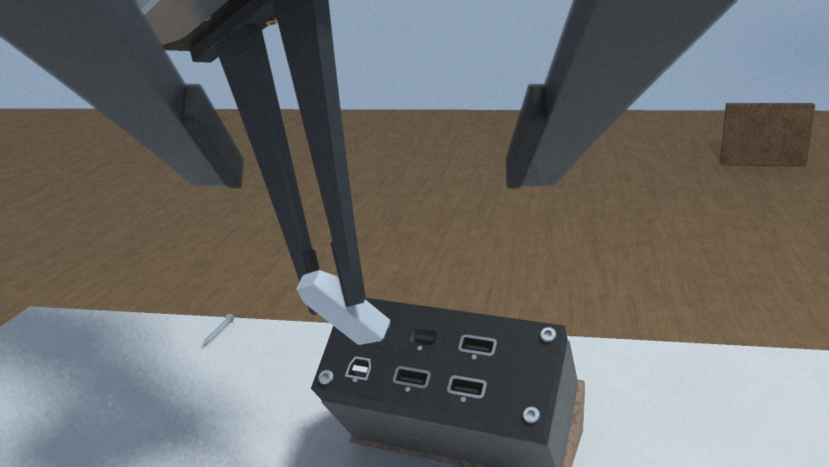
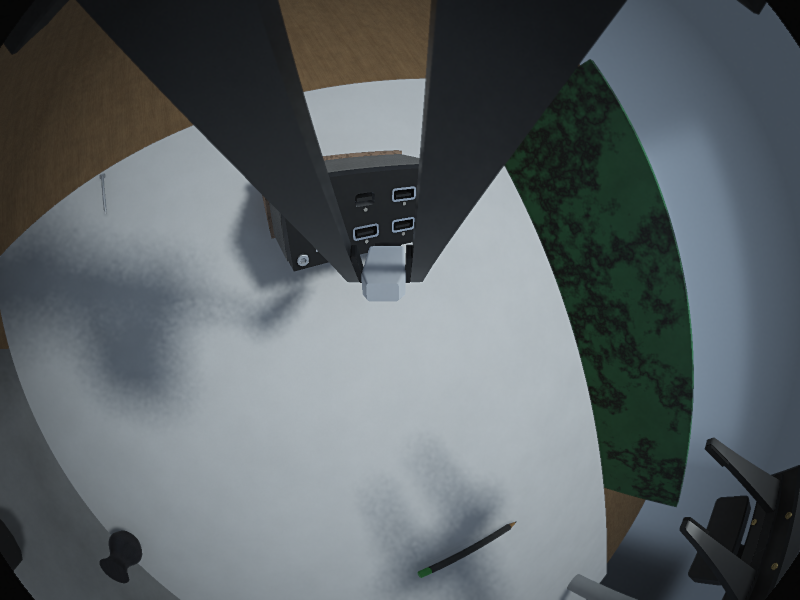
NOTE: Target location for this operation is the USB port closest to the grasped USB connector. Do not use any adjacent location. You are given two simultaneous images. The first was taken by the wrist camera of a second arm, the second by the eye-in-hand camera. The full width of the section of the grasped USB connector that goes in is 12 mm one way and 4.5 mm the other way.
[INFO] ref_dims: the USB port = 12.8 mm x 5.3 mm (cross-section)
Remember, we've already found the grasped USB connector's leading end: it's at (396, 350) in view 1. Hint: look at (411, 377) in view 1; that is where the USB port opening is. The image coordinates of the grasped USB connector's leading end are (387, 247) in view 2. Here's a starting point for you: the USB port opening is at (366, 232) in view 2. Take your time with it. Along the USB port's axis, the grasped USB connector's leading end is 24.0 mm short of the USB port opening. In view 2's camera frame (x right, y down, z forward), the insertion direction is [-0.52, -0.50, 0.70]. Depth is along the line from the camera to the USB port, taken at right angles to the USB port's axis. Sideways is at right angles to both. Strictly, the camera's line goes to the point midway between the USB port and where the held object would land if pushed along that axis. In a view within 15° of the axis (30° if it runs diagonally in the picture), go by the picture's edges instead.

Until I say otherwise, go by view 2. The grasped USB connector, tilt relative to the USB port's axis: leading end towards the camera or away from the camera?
Away
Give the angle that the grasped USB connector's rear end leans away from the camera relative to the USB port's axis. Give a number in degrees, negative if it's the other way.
-28
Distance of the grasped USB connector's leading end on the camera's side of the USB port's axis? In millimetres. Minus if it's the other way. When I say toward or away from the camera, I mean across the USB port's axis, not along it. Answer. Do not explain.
0
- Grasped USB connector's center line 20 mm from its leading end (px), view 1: (359, 321)
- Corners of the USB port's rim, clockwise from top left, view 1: (398, 368), (428, 373), (424, 385), (395, 380)
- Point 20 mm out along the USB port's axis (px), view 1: (398, 356)
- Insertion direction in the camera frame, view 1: [0.25, 0.54, 0.80]
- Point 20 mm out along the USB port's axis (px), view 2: (383, 245)
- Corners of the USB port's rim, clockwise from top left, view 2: (354, 229), (376, 225), (376, 234), (355, 238)
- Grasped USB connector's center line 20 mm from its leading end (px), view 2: (386, 262)
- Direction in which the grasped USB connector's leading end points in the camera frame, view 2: [0.00, -0.48, 0.88]
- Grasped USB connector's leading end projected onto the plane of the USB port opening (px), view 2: (366, 230)
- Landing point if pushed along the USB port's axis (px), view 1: (412, 375)
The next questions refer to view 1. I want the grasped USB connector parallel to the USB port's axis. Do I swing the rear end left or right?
Right
